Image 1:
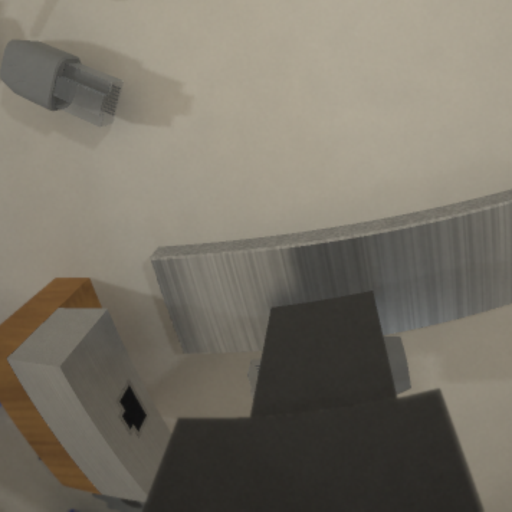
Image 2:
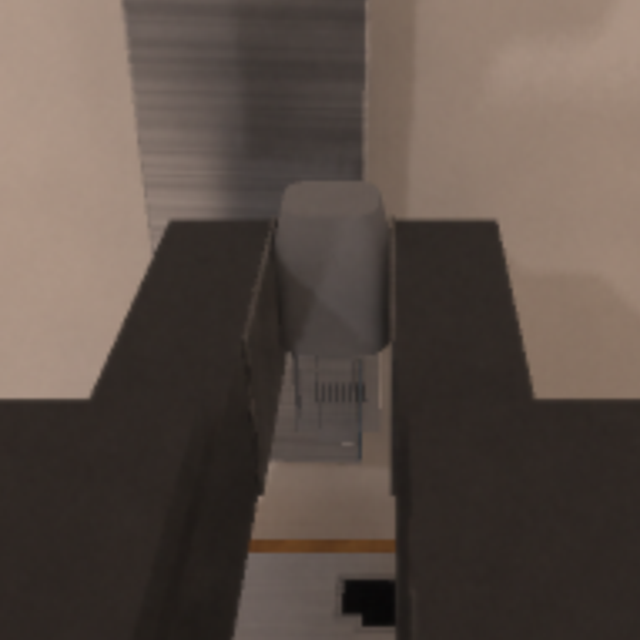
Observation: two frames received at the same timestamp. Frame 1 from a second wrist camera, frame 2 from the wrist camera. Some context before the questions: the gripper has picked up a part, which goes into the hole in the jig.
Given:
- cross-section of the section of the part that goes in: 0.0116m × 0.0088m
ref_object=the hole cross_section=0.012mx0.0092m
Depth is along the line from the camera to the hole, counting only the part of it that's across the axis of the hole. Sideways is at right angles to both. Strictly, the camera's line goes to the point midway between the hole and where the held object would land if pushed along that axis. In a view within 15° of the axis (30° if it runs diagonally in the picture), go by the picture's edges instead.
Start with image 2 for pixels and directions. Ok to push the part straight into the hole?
Not yet. Move the part 5.4 mm to the right and 3.7 mm nearer to the camera. Then slide it straight in.
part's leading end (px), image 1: (255, 385)
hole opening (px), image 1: (133, 408)
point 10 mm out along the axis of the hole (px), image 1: (167, 410)
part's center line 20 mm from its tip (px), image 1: (340, 375)
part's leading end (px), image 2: (339, 419)
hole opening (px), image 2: (379, 597)
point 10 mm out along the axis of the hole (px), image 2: (379, 554)
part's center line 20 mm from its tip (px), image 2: (335, 301)
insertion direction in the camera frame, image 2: [0.00, 0.84, 0.54]
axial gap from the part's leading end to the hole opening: 34.1 mm
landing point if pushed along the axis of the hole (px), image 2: (346, 580)
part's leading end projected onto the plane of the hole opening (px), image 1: (129, 385)
